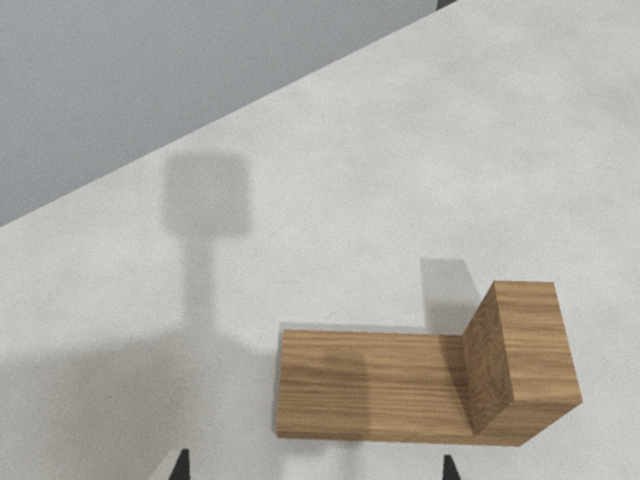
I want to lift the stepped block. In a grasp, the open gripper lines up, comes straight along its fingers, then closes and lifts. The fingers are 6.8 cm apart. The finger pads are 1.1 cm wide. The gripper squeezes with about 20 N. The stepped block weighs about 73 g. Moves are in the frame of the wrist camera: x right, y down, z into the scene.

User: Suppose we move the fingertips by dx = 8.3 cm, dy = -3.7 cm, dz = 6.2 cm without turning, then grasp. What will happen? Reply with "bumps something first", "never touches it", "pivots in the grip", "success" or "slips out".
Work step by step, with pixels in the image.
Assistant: Open fingertips: [444, 301] and [619, 304]
Their height above the table: 6.0 cm
Way in: clear.
The fingers overlap it by 1.3 cm from their tips.
Width at the pads: 2.2 cm
Once gripped, the pads press on it head-on.
Weight: about 73 g
Center of mass: [447, 376]
The pads can hold that.
Answer: success
